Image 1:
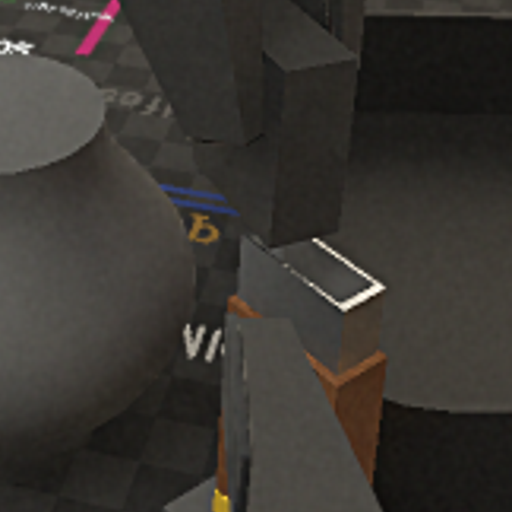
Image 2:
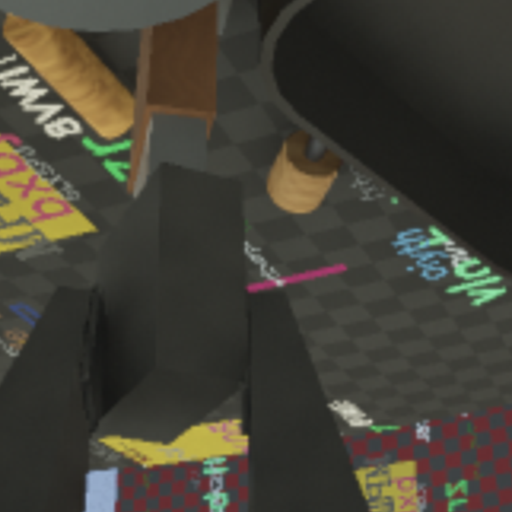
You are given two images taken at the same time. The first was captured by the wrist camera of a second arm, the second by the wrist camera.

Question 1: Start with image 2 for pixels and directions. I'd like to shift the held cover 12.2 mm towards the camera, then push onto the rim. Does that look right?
No. That move goes the wrong way. Turn the held cover 14 degrees counterclockwise, as seen from its back end. Shift the held cover 12.2 mm away from the camera. Then push it straight on.
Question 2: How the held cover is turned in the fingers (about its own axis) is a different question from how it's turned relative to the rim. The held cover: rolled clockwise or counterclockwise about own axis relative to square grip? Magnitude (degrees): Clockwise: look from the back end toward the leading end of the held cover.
Clockwise, 25 degrees
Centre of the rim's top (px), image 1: (311, 260)
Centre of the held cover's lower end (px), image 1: (262, 195)
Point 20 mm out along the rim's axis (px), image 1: (320, 163)
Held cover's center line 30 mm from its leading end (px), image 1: (275, 46)
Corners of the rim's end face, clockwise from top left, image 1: (241, 234), (281, 214), (385, 288), (344, 310)
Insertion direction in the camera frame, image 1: [-0.03, 0.92, 0.40]
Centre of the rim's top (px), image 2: (165, 219)
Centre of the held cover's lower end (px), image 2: (166, 217)
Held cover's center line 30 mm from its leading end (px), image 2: (163, 385)
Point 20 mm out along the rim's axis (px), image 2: (159, 319)
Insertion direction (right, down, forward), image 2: [-0.01, -0.72, 0.70]
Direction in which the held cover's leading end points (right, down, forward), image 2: [-0.04, -0.72, 0.69]
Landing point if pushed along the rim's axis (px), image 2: (168, 181)
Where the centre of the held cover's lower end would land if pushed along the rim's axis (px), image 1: (259, 229)
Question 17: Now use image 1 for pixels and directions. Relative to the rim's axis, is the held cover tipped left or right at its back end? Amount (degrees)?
Right, 1 degree
